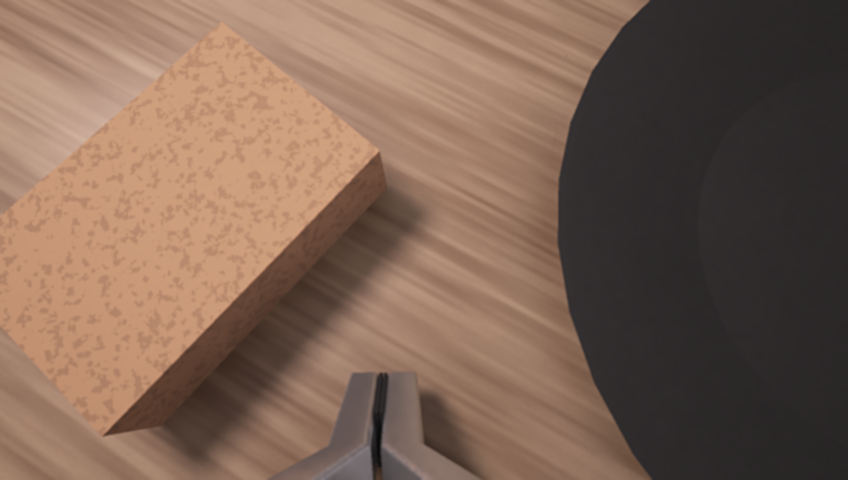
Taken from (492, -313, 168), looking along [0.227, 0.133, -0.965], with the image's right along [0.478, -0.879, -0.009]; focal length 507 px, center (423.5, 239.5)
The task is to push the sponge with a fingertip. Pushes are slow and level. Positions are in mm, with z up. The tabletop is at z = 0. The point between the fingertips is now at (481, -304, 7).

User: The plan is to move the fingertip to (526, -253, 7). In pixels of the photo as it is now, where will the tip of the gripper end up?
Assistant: (318, 198)

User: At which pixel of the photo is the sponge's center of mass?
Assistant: (191, 221)

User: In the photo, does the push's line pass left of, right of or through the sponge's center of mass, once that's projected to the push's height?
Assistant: Right of it

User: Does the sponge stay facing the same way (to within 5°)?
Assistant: No
